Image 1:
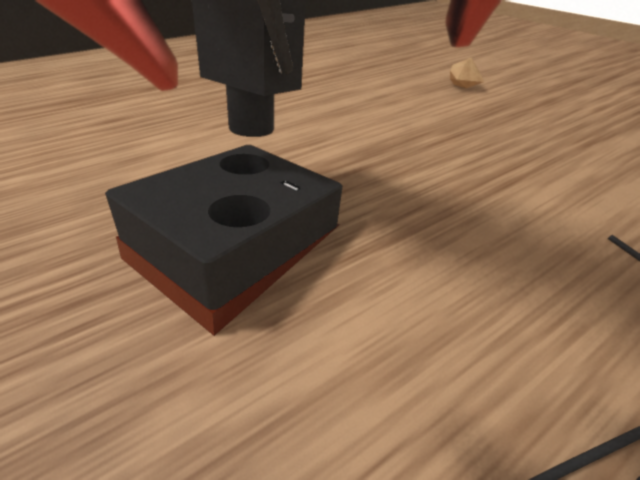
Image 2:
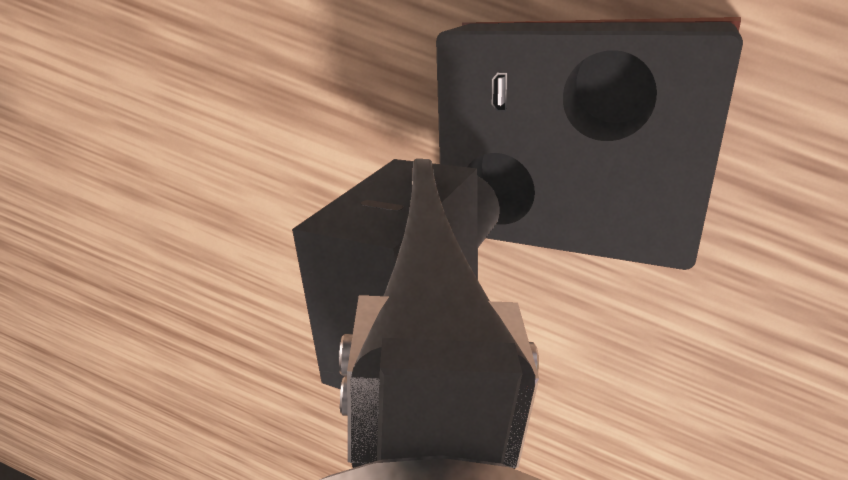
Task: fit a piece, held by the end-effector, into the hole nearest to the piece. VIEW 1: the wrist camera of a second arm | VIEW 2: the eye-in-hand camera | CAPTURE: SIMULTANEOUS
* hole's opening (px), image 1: [244, 163]
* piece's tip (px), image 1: [251, 130]
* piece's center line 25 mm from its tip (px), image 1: [250, 91]
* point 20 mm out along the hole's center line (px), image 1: [243, 136]
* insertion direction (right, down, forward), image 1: [-0.09, 0.80, 0.60]
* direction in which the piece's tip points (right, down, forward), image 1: [-0.09, 0.82, 0.57]
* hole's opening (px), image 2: [497, 189]
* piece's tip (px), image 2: [466, 204]
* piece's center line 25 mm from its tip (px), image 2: [442, 229]
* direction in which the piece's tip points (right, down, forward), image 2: [0.43, -0.45, 0.78]
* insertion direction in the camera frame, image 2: [0.41, -0.43, 0.80]
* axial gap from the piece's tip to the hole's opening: 23 mm
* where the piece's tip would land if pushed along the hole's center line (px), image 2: [483, 185]
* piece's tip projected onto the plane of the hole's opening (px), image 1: [252, 161]
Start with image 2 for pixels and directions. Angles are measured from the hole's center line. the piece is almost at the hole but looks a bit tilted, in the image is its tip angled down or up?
its tip is angled up.
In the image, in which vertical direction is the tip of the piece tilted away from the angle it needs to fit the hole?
Up
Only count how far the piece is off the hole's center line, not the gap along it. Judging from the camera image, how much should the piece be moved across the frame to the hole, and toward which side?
6 mm toward the right
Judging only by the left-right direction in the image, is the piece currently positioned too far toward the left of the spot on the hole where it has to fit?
Yes
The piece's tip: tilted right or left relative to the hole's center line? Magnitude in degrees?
right, 1°
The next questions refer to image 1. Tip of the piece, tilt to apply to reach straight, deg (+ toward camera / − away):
-2°
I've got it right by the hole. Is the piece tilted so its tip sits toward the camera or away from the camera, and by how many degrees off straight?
Tip toward the camera, 2°
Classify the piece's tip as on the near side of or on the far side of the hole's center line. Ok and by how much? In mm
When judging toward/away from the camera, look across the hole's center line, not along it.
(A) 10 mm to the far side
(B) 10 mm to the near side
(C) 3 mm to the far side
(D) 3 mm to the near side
C
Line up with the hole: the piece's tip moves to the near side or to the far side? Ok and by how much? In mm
near side, 3 mm
